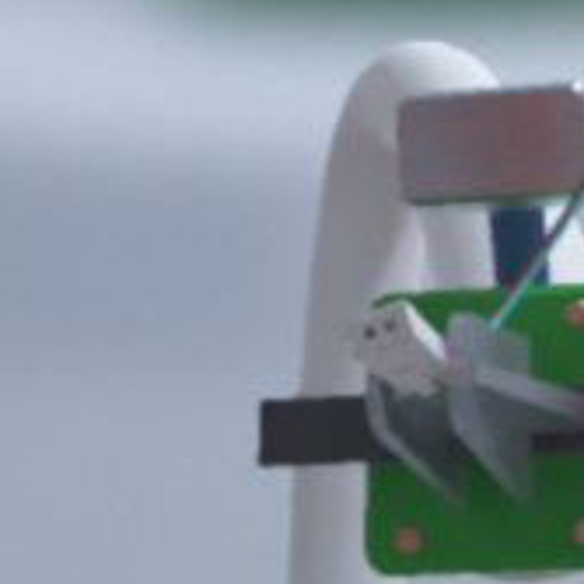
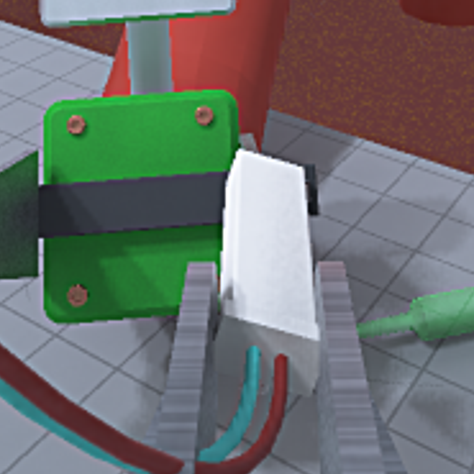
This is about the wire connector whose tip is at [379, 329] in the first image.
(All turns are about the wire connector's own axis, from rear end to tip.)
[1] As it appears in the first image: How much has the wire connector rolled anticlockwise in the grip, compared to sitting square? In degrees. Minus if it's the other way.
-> 18.4

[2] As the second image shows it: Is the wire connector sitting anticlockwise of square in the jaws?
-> no

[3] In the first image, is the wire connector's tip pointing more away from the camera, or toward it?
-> toward

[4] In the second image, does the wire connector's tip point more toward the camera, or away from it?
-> away
